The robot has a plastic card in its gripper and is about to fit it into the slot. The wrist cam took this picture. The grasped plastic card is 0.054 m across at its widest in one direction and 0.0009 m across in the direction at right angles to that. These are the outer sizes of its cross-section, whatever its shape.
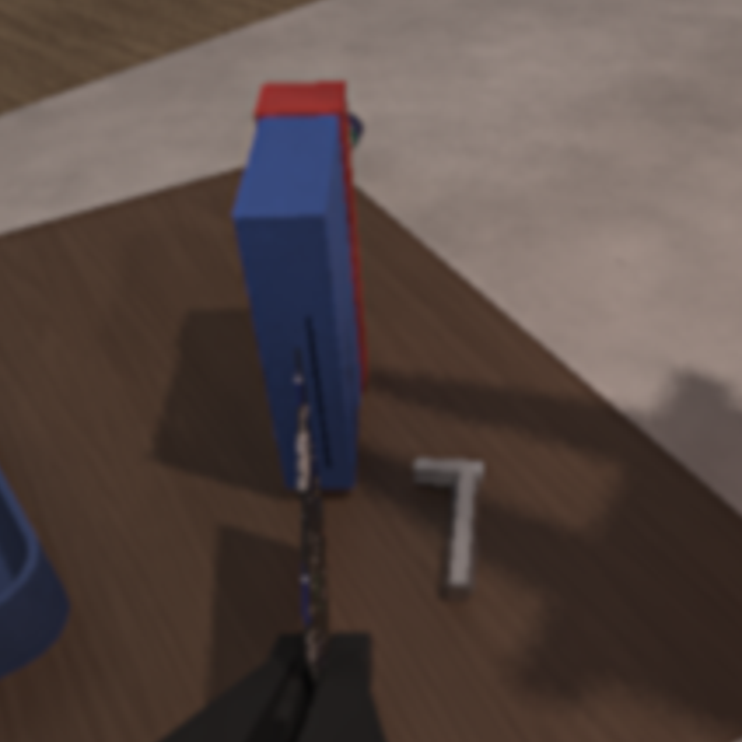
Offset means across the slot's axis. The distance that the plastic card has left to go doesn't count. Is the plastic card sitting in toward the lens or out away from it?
in
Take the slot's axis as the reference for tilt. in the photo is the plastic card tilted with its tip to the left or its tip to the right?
left
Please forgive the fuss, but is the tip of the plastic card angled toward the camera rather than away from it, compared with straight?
No
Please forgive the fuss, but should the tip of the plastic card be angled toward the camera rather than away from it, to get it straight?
Yes
